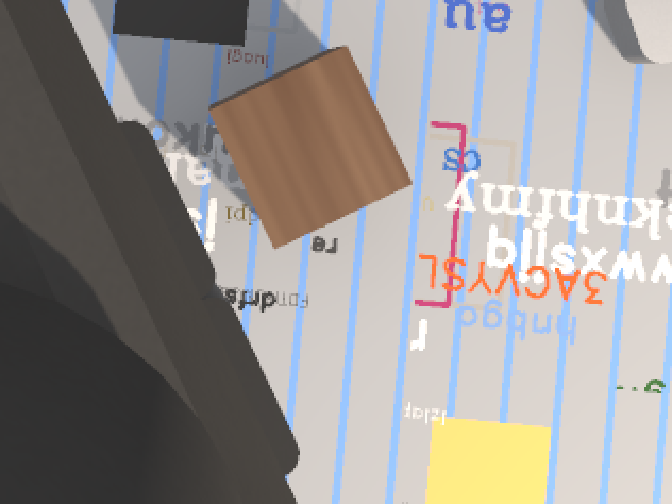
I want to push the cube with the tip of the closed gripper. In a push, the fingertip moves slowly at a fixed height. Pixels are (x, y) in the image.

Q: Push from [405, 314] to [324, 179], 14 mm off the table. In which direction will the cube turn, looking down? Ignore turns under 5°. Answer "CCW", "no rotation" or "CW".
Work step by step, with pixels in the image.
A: In the image, it goes mostly up.
The center of mass is at [303, 141].
The push's line passes through the center of mass.
Pushing up, through the center of mass, slides it with almost no turn.
Answer: no rotation
